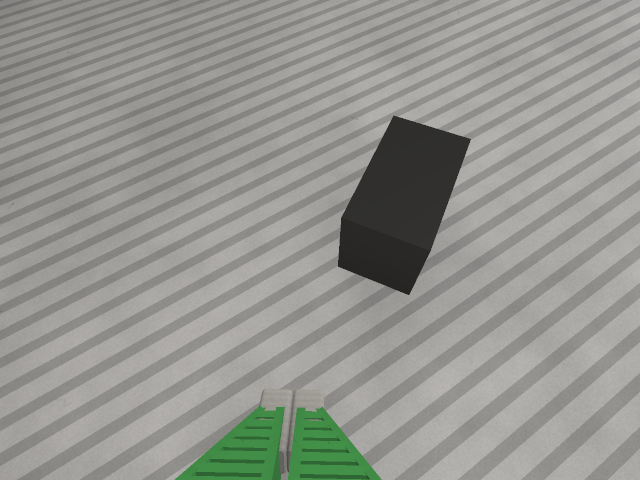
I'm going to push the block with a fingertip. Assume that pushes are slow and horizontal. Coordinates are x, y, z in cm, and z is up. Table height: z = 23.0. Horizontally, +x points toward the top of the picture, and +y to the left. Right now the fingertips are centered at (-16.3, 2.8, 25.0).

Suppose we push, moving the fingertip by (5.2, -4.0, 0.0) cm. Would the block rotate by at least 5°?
Yes

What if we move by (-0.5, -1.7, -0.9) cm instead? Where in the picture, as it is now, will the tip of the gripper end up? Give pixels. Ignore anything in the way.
(345, 418)

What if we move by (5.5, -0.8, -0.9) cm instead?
(318, 261)

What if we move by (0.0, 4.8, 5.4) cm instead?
(45, 358)

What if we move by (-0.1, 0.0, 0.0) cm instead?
(293, 402)
